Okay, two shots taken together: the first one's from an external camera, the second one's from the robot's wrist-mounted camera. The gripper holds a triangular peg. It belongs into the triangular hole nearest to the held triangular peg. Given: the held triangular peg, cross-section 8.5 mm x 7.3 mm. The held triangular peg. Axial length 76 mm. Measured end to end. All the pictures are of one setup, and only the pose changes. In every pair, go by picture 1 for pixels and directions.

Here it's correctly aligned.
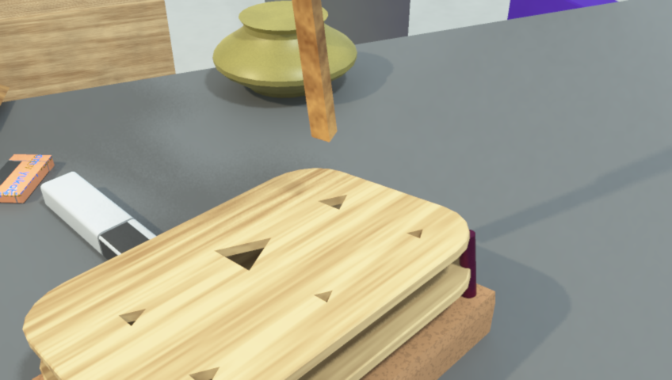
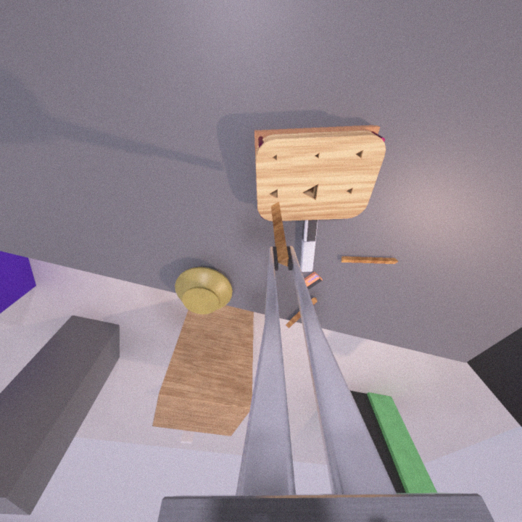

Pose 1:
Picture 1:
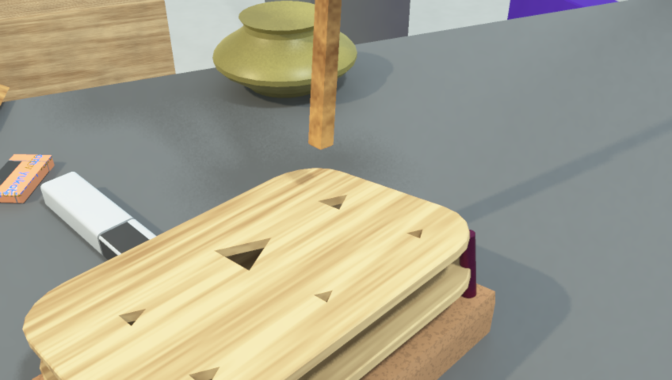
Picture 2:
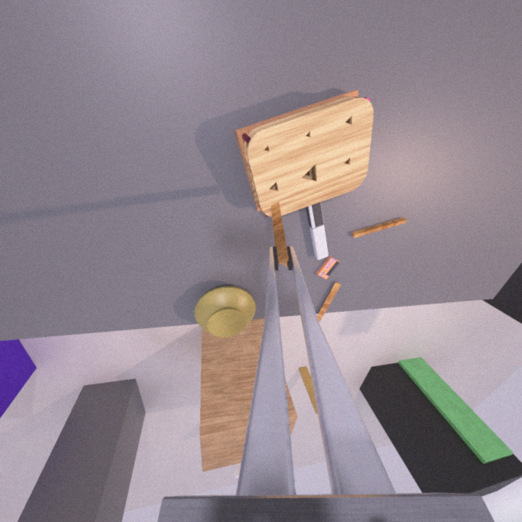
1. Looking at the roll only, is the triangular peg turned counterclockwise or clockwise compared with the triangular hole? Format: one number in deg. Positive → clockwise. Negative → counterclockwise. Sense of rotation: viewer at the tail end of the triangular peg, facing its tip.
13
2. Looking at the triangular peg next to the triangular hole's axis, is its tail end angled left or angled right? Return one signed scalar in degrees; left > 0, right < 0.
-11
